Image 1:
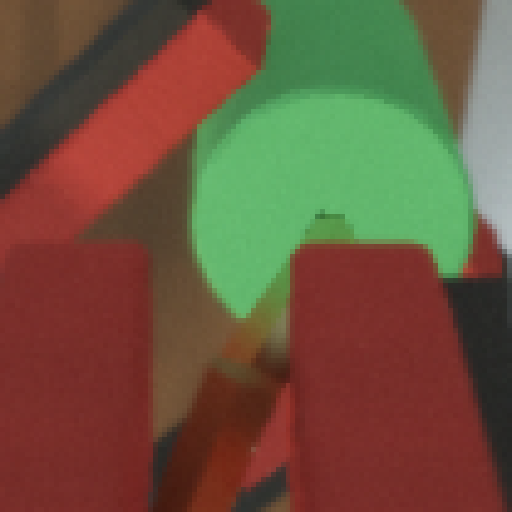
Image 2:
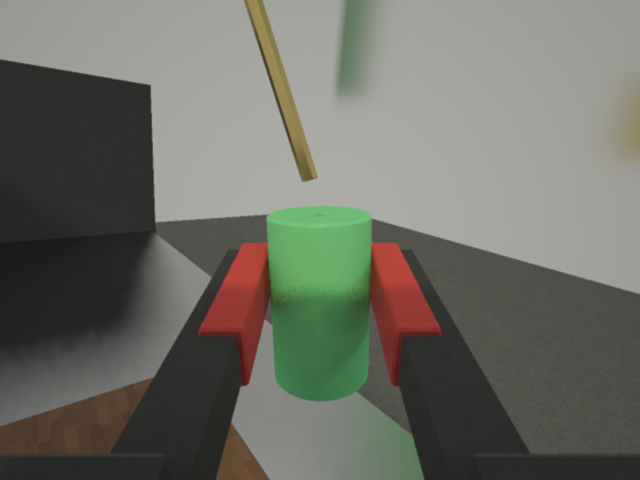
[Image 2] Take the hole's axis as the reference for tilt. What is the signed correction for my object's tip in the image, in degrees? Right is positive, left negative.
-17°
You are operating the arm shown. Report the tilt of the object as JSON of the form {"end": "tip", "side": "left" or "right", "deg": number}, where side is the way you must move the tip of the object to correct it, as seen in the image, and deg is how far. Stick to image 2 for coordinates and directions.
{"end": "tip", "side": "left", "deg": 17}
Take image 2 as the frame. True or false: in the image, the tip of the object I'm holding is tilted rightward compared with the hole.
True
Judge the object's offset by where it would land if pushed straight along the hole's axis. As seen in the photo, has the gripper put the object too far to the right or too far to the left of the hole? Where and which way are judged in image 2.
It has put it too far to the left.
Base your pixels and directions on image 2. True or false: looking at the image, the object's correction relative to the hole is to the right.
True
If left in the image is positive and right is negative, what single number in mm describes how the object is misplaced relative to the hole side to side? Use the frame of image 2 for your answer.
+3 mm
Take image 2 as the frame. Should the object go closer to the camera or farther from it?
Closer
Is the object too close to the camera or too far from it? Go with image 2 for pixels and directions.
Too far
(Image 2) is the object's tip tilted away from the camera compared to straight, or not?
no
